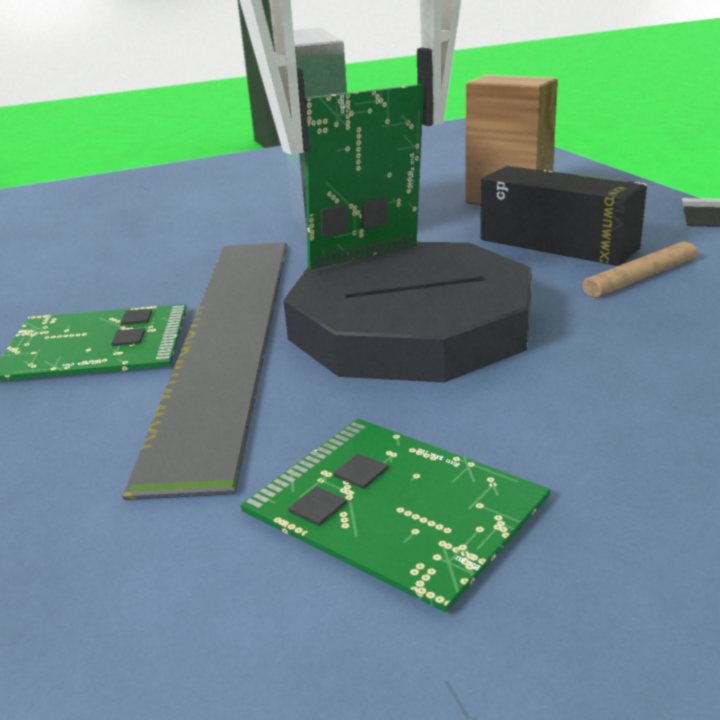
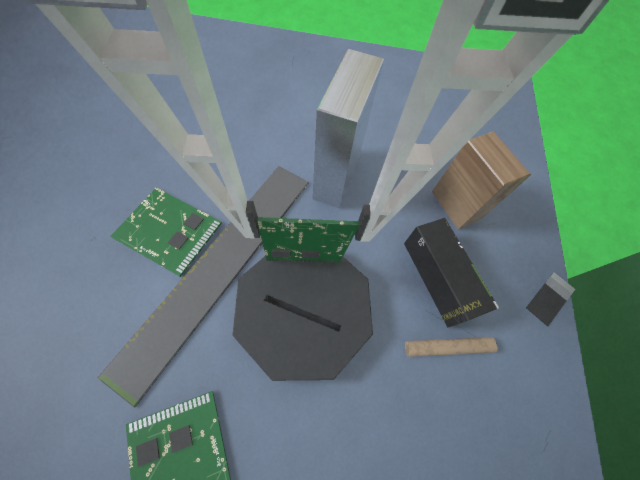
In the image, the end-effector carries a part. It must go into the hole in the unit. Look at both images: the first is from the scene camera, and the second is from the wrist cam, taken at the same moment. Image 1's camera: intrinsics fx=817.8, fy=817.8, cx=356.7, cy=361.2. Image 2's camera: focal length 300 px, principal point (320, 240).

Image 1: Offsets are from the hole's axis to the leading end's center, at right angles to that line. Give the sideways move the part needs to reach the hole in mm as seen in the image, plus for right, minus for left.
+14.8 mm

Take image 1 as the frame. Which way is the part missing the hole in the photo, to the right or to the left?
It's missing it to the left.

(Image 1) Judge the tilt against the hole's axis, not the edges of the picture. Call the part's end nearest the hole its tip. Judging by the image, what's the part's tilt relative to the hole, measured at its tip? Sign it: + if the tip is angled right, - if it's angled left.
-4°

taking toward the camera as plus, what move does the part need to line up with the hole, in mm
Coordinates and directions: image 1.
+22.7 mm

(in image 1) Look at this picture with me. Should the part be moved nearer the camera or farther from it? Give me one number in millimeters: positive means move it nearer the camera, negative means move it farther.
+22.7 mm

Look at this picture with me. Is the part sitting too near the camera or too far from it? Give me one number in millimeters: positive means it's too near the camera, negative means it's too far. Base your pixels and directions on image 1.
-22.7 mm

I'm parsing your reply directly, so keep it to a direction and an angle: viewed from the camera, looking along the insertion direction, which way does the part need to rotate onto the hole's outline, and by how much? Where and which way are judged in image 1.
clockwise 22°
